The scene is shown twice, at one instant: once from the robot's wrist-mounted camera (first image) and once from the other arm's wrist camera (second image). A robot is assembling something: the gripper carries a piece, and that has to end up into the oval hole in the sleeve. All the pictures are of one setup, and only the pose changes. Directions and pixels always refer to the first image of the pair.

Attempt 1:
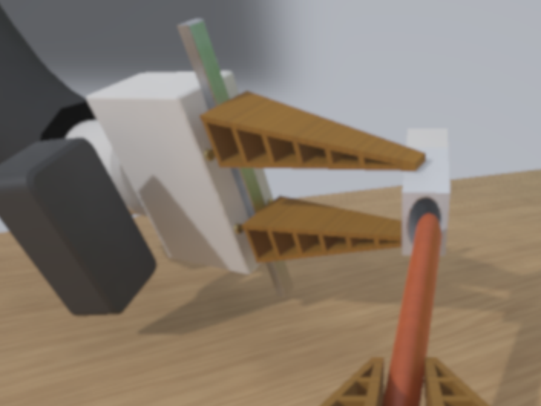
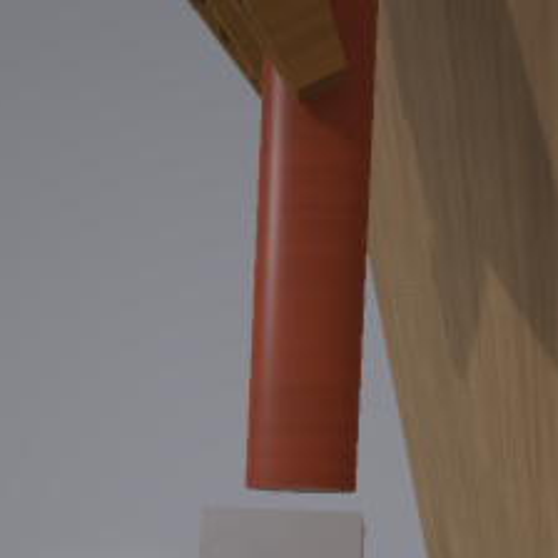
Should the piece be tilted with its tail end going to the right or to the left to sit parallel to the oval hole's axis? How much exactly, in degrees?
5 degrees right
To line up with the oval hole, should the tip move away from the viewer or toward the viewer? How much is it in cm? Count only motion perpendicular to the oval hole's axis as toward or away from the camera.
0.2 cm toward
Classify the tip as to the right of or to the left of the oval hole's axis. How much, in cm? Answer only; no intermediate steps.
0.1 cm right
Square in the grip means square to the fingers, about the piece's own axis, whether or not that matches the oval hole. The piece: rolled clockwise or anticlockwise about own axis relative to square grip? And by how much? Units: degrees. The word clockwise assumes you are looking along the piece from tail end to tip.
0 degrees

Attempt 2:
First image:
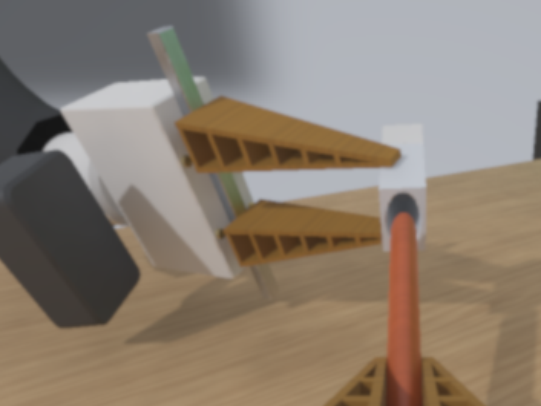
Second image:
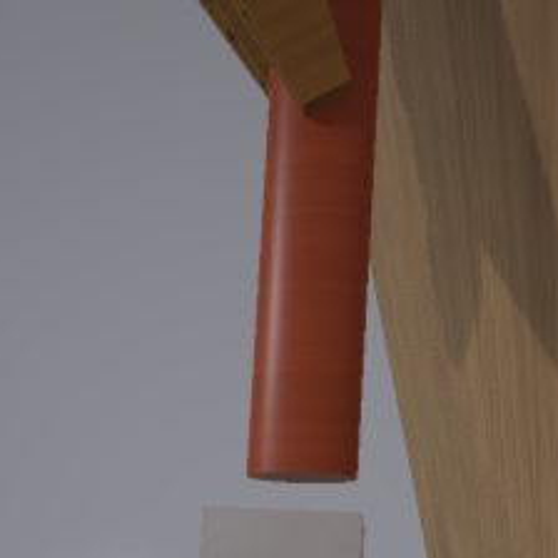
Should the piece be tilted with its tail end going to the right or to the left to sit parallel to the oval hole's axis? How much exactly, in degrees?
0 degrees
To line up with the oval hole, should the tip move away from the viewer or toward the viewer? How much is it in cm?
0.2 cm toward
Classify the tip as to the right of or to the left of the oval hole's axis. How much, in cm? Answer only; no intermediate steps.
0.0 cm
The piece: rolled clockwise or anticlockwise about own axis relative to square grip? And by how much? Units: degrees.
0 degrees

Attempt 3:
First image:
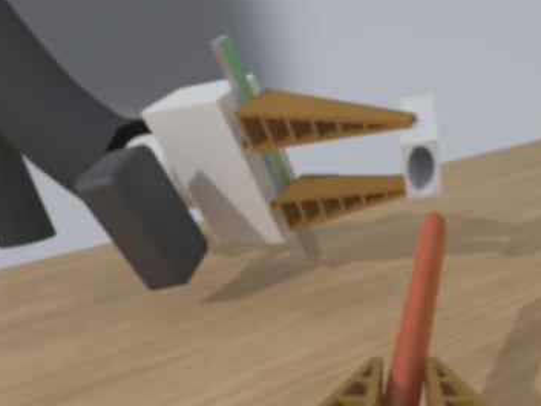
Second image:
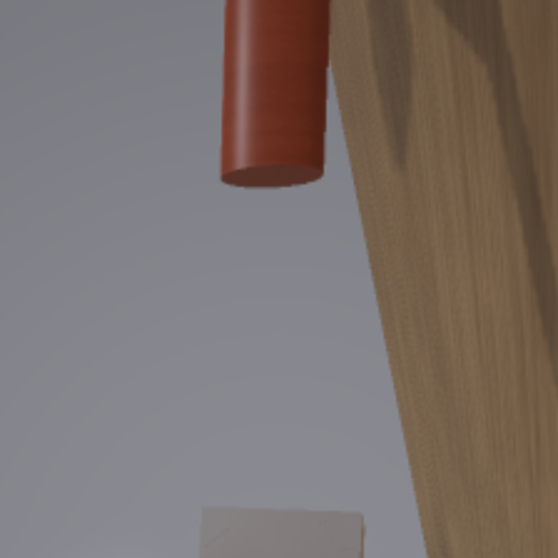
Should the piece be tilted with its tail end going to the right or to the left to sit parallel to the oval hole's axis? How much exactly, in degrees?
9 degrees right
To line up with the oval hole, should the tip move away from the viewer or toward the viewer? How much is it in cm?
0.7 cm away
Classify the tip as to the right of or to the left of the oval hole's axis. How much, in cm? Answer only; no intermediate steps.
0.3 cm right
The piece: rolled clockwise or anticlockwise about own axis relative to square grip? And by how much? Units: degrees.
0 degrees

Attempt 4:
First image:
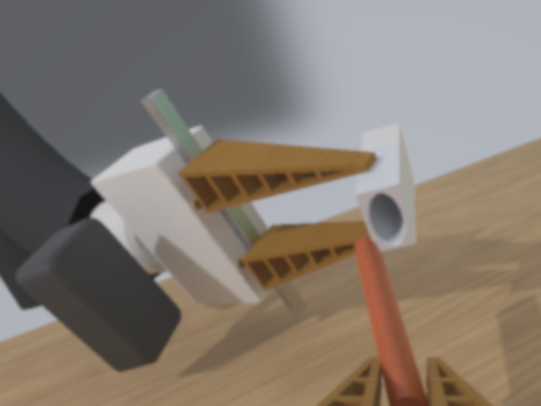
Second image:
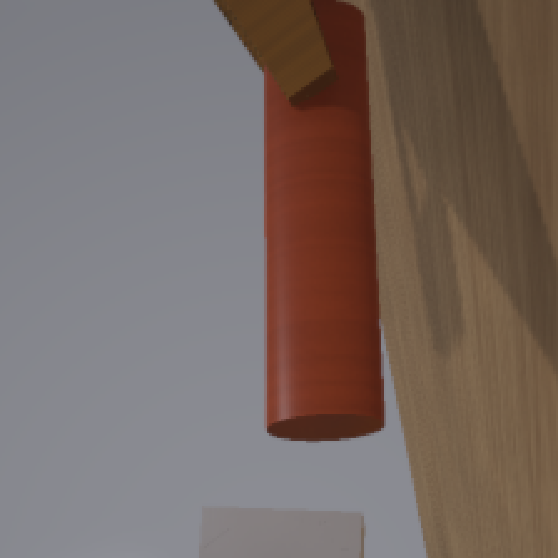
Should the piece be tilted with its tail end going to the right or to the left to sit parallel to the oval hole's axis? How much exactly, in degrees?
9 degrees left
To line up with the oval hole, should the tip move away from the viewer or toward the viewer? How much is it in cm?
0.8 cm toward
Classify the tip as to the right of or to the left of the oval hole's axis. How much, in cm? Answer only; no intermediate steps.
0.5 cm left
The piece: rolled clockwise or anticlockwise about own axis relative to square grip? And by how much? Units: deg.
17 degrees anticlockwise

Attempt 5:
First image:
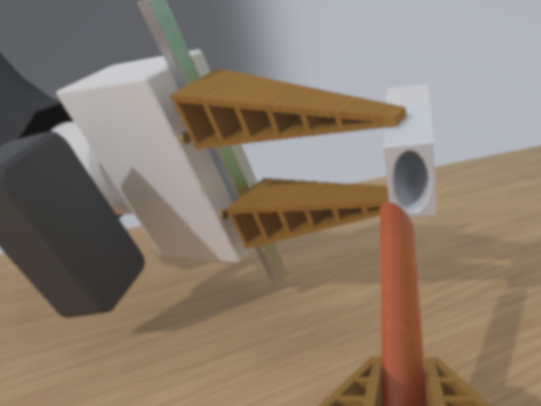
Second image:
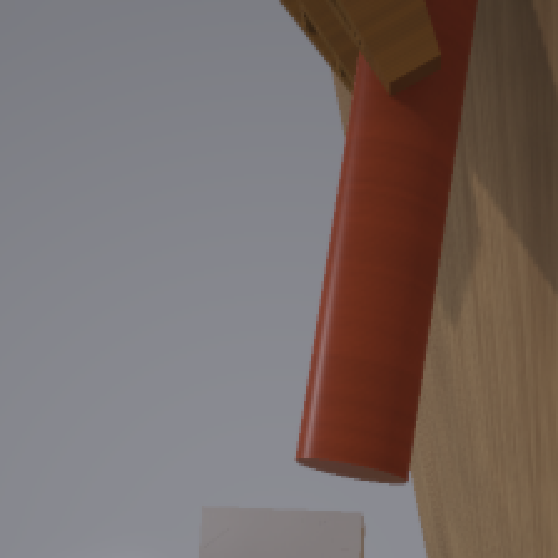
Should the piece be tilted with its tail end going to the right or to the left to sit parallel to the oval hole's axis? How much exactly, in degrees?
2 degrees left
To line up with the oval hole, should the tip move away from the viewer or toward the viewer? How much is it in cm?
1.1 cm toward
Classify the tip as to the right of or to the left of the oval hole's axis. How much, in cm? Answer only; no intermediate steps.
0.5 cm left
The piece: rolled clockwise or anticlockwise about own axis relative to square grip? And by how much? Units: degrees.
26 degrees anticlockwise
